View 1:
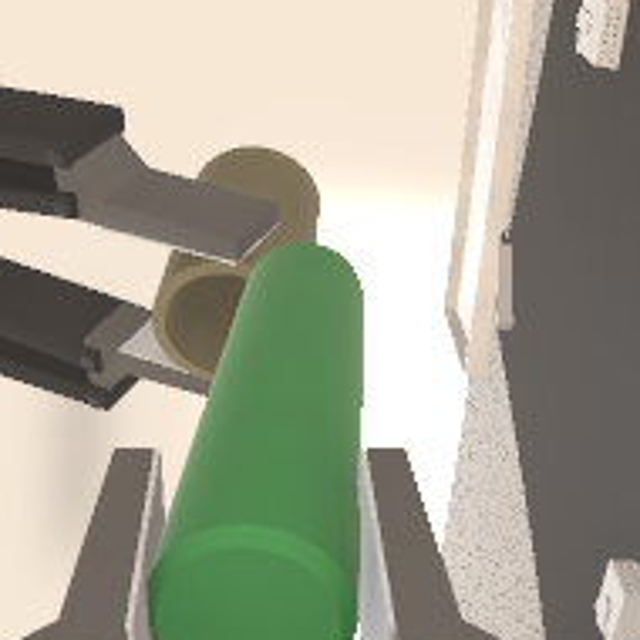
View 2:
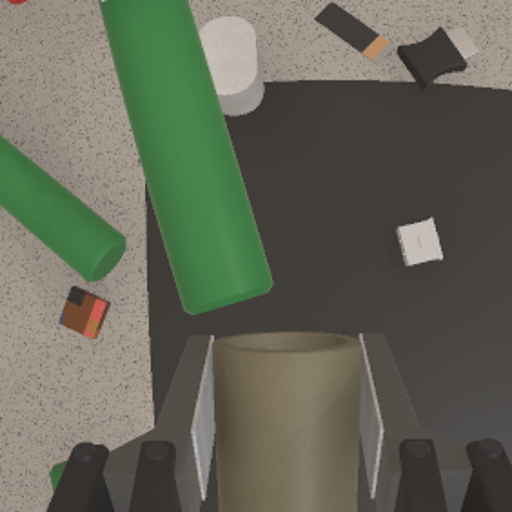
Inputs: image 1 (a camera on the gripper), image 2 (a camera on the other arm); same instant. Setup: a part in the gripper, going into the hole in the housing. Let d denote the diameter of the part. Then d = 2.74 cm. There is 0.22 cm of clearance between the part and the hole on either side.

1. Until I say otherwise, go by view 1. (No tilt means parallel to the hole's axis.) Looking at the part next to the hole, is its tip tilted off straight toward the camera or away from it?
Its tip is tilted off away from the camera.

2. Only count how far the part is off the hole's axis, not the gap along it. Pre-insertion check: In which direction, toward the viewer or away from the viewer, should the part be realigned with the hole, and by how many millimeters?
Away from the viewer, 19.5 mm

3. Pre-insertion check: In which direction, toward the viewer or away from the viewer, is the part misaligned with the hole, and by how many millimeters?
Toward the viewer, 19.5 mm

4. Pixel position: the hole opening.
(226, 326)

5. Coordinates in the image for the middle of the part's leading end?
(305, 295)

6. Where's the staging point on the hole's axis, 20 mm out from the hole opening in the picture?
(215, 376)

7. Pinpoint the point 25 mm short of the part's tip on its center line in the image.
(298, 333)

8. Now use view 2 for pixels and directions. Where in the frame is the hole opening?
(286, 340)

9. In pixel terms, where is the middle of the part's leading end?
(230, 303)

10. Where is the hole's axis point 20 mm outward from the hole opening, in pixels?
(286, 262)

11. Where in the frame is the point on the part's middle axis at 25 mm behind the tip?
(206, 222)

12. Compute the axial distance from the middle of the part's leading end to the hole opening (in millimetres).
8.4 mm

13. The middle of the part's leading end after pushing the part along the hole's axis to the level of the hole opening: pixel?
(231, 331)

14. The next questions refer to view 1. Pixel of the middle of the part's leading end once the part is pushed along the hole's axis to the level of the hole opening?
(307, 275)
